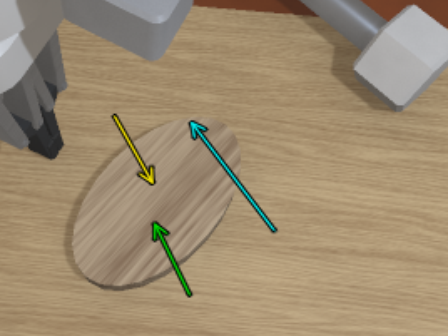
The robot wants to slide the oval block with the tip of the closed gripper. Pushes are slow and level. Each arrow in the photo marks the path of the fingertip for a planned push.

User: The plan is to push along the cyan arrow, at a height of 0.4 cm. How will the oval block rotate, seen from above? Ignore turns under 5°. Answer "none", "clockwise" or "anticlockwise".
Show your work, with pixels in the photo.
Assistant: The push goes from [274, 230] to [191, 122].
In the photo, it goes mostly up.
The center of mass is at [159, 200].
The push's line passes right of the center of mass.
Pushing up, right of the center of mass, turns it counterclockwise.
Answer: anticlockwise
